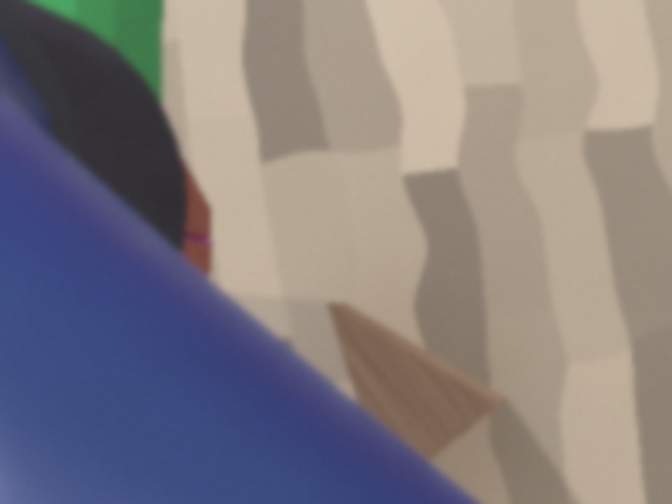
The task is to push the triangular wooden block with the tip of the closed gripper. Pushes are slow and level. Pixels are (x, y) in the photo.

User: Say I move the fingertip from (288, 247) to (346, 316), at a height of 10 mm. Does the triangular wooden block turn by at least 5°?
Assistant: No.
